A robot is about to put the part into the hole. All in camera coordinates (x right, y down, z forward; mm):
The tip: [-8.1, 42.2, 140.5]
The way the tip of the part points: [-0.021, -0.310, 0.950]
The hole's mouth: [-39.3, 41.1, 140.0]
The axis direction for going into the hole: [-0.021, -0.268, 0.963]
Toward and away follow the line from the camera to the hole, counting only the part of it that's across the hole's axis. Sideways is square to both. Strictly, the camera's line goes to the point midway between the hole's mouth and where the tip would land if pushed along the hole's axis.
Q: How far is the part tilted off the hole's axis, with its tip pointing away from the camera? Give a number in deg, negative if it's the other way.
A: -2
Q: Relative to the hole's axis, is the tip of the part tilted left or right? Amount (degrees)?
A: 1 deg left
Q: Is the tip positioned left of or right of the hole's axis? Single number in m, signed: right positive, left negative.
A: 0.0304
